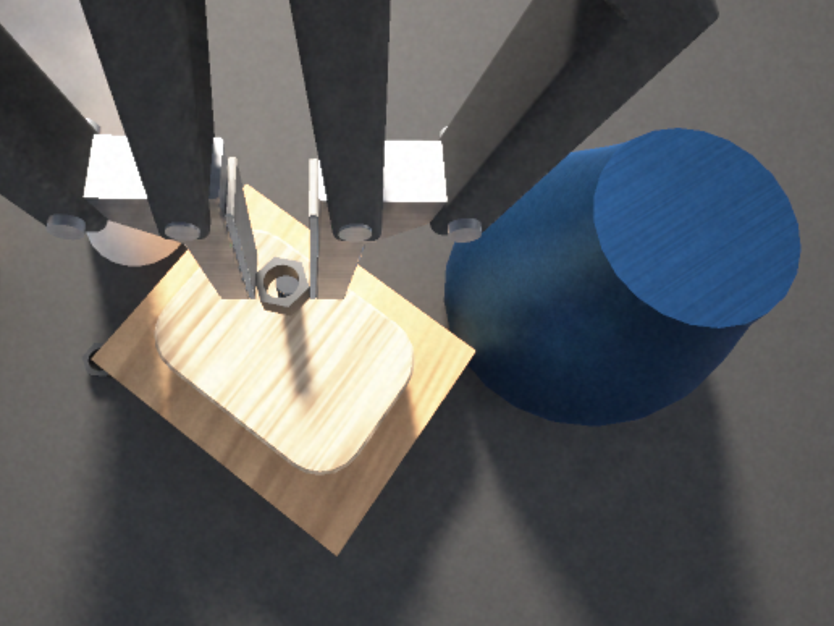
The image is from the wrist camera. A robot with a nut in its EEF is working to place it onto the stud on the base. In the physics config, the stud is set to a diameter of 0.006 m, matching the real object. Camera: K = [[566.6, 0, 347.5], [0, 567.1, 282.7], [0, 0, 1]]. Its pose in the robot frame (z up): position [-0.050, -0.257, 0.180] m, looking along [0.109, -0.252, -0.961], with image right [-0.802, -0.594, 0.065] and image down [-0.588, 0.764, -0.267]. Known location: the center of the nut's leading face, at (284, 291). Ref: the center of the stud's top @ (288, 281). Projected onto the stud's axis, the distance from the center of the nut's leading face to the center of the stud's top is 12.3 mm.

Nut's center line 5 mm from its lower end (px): (281, 281)
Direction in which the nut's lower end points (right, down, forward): [0.03, 0.41, 0.91]
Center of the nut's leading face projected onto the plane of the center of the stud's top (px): (287, 305)
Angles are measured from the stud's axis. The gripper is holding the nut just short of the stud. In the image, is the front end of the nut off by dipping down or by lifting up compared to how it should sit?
down
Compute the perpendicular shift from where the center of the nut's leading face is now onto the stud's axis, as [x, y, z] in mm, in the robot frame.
[3.2, -4.5, 0.0]
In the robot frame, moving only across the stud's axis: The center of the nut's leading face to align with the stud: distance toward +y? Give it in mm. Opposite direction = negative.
-4.5
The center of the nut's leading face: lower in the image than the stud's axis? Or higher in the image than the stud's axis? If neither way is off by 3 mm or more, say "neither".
Lower
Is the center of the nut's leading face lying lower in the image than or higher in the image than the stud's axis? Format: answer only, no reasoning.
Lower
